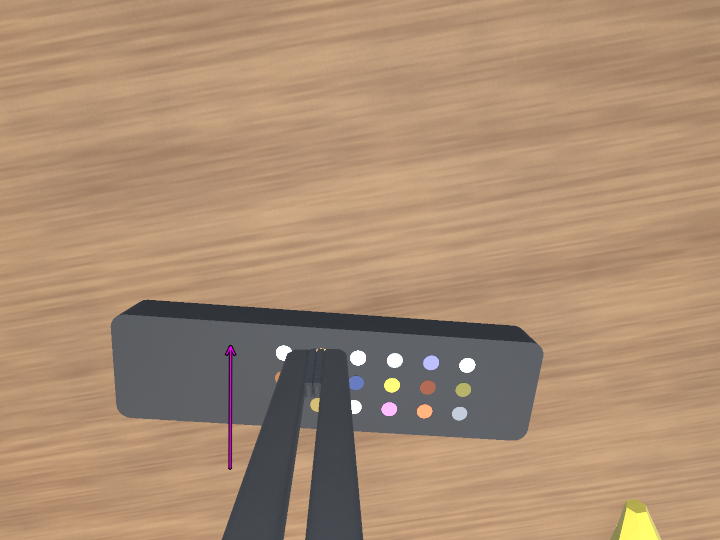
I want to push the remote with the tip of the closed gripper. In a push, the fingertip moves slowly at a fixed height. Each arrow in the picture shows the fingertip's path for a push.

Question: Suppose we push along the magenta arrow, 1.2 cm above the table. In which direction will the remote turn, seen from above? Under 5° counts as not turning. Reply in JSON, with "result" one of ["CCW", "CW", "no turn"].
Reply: {"result": "CW"}
